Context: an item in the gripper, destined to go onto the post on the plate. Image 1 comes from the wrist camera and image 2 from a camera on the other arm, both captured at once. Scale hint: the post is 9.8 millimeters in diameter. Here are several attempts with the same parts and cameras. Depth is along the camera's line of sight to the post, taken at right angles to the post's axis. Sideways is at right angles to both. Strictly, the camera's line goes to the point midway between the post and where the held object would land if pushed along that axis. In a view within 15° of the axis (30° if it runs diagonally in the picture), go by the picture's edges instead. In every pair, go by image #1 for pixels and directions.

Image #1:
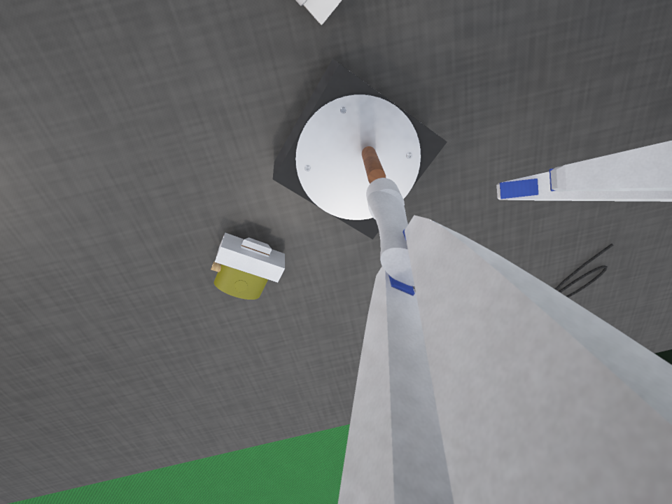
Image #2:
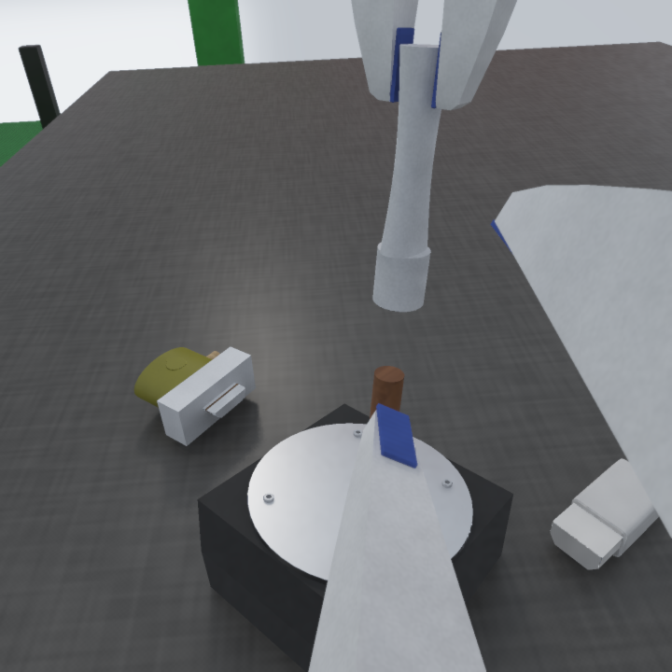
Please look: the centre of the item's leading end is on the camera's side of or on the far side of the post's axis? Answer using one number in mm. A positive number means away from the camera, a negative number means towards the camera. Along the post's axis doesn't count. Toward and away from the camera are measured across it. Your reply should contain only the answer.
0.0
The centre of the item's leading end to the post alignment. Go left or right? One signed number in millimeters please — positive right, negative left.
0.0
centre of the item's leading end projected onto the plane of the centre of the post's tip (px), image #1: (377,178)
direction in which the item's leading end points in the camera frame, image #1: [0.00, -0.46, 0.89]
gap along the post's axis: 26.1 mm

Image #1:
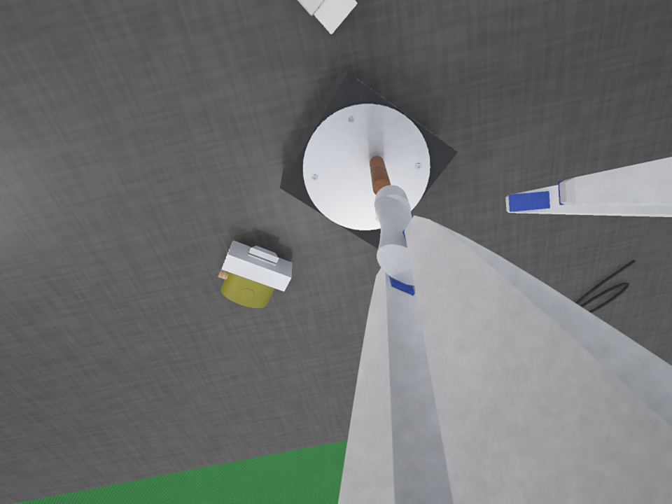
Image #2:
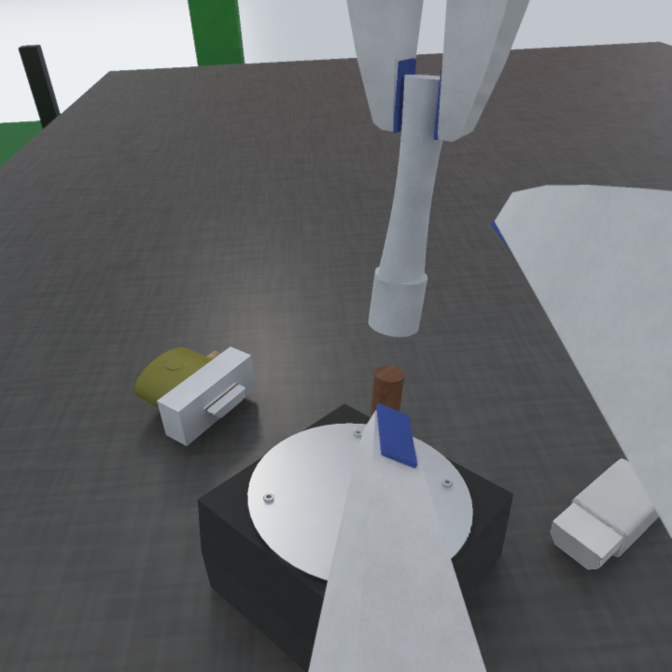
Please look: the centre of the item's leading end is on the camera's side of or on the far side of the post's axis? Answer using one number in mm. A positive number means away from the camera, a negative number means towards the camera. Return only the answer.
1.4
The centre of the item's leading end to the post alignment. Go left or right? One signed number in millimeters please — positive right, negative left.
-2.8
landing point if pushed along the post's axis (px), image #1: (387,189)
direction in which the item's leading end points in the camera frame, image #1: [0.08, -0.41, 0.91]
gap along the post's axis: 19.2 mm

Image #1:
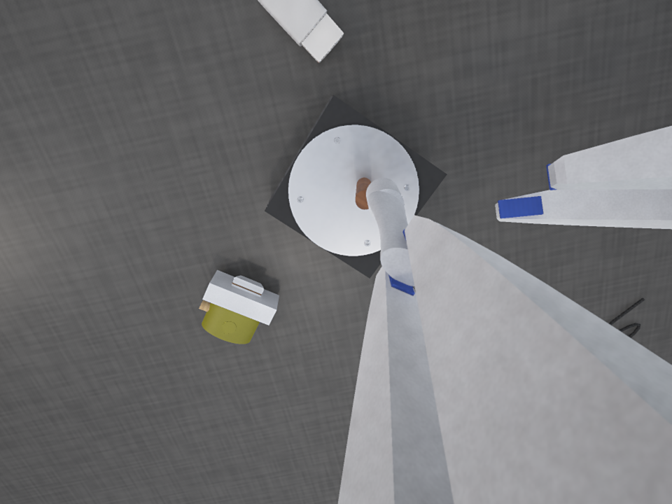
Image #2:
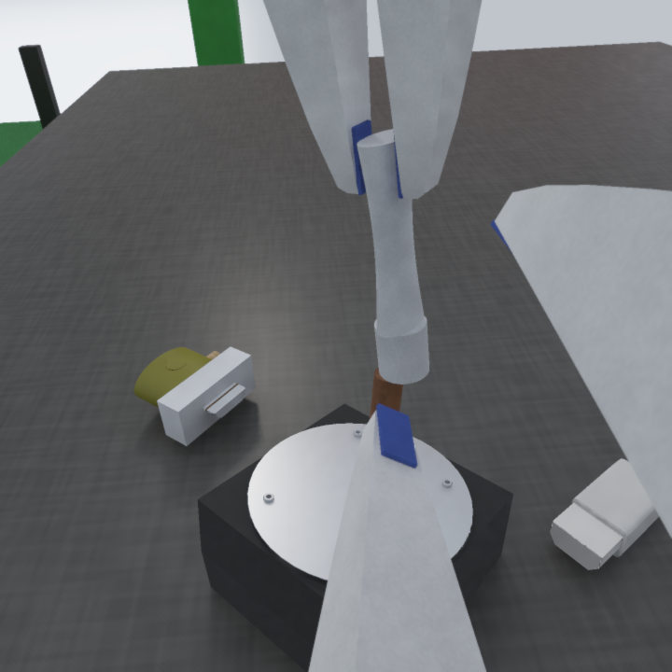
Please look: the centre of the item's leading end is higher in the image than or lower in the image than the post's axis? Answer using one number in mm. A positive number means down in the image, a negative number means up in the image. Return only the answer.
-4.3
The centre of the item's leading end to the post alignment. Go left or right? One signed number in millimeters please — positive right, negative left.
-8.0
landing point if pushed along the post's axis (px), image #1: (381,191)
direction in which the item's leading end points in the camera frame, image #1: [0.00, -0.46, 0.89]
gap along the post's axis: 6.9 mm

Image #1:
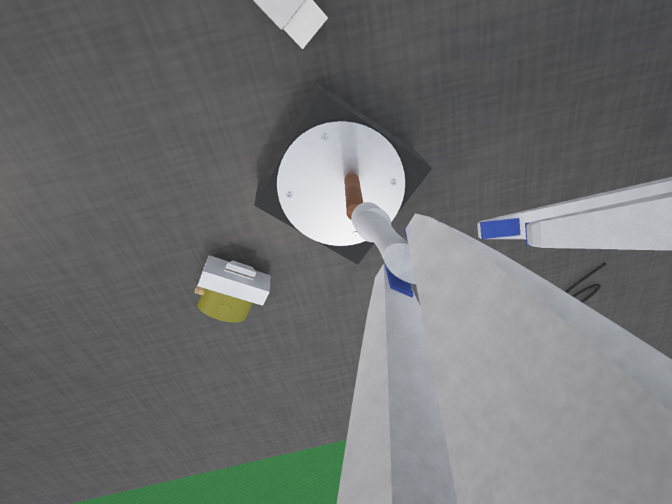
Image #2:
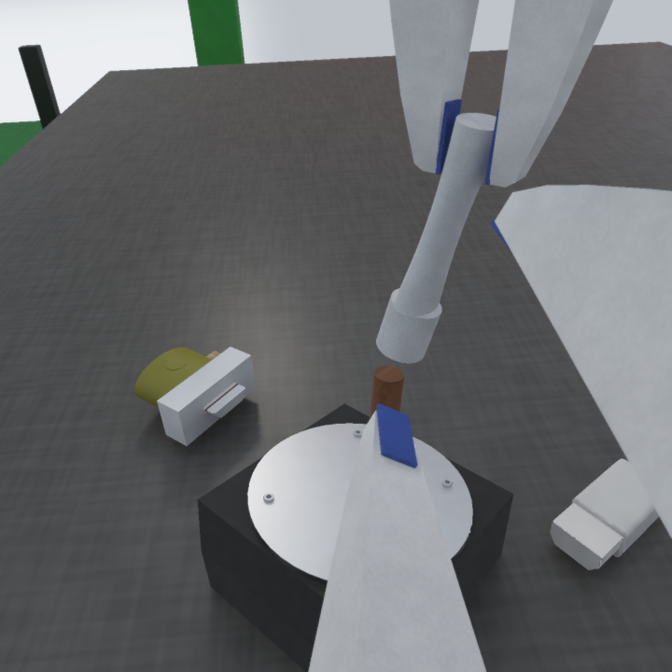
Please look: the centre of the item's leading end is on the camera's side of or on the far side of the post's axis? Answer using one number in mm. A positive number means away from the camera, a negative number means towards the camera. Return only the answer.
-1.4
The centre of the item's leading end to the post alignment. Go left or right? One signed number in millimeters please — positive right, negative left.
-5.2
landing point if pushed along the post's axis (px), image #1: (365,208)
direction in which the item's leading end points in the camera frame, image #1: [-0.11, -0.29, 0.95]
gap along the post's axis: 12.8 mm

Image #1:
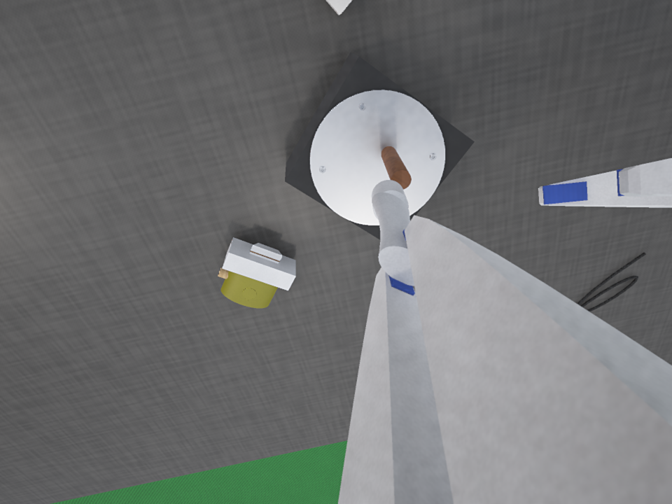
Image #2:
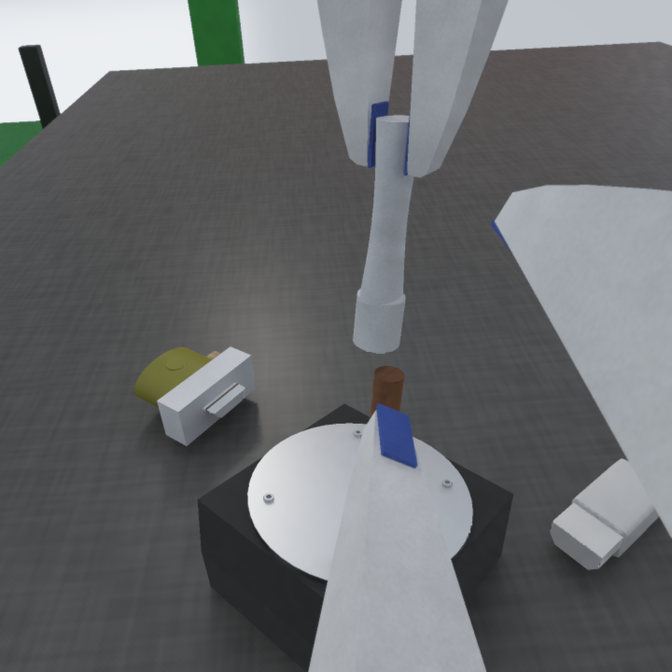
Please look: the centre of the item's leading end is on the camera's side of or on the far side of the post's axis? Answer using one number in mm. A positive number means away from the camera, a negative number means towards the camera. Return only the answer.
2.1
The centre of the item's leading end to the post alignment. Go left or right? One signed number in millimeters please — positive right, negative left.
8.6
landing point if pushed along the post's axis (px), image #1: (386,190)
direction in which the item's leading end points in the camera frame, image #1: [0.05, -0.44, 0.90]
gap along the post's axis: 7.2 mm

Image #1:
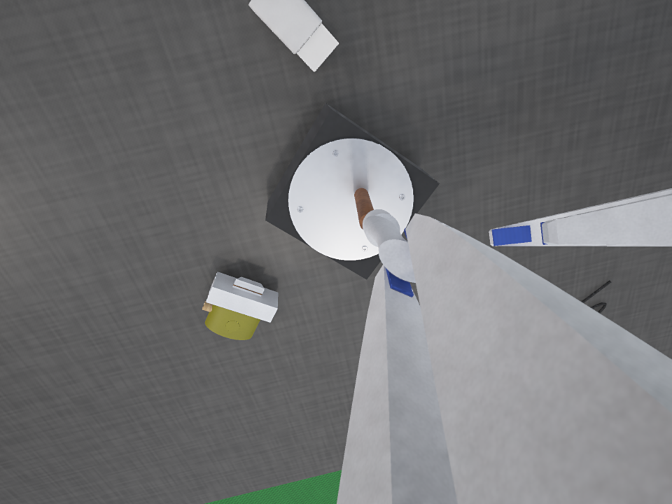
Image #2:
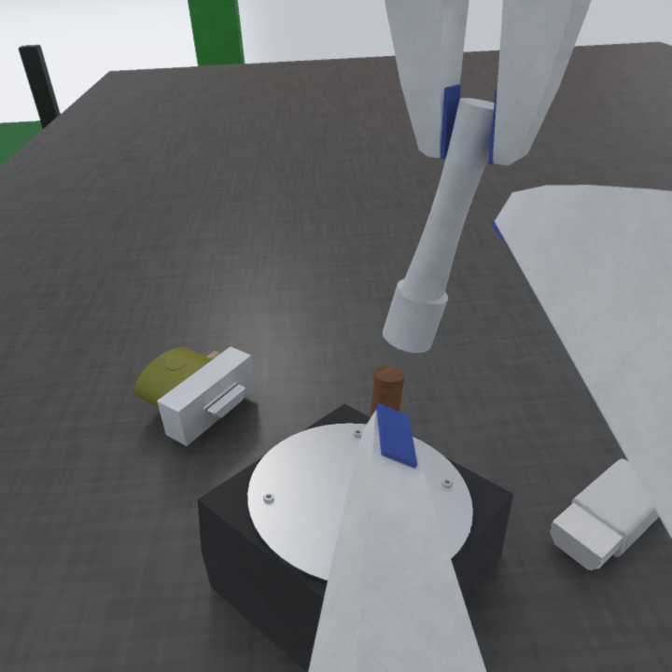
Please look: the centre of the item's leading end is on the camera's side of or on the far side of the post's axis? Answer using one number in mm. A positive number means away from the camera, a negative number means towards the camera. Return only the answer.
-2.8
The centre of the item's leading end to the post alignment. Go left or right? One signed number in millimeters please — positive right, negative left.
-4.4
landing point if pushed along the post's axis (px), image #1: (375,215)
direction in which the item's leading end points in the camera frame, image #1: [-0.01, -0.23, 0.97]
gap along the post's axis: 15.1 mm
